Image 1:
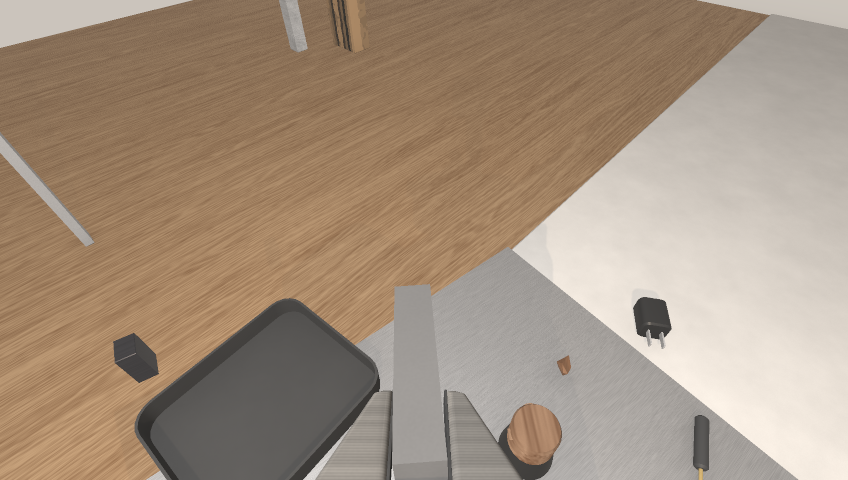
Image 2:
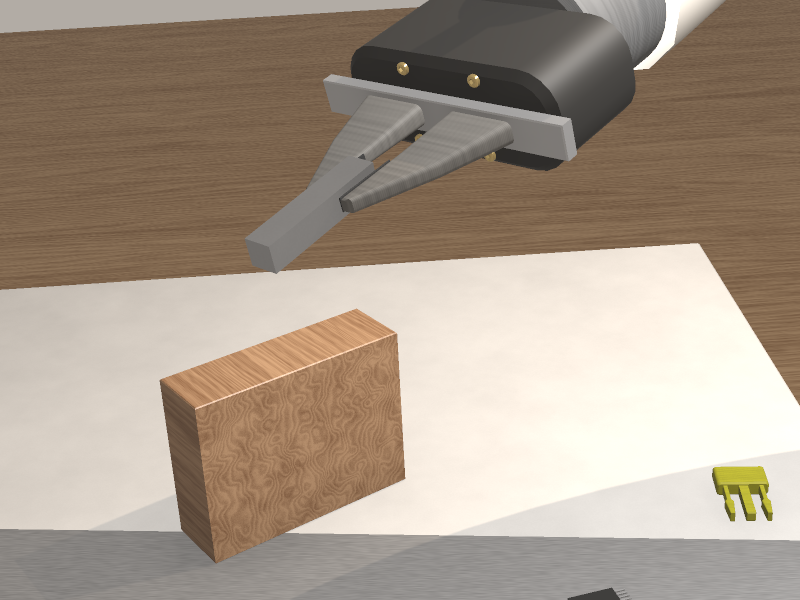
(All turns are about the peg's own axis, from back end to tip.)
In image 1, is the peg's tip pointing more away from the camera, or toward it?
Away

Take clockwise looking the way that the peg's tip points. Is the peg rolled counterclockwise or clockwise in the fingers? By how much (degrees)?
Counterclockwise, 4°

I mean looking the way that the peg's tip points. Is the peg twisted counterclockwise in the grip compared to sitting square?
Yes

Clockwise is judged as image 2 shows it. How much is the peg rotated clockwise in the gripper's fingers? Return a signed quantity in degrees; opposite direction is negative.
+4
